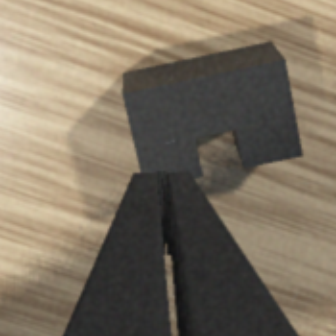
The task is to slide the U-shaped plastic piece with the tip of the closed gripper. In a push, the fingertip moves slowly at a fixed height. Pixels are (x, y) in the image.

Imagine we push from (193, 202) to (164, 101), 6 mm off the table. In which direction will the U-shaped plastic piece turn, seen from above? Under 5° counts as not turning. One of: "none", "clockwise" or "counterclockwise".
clockwise
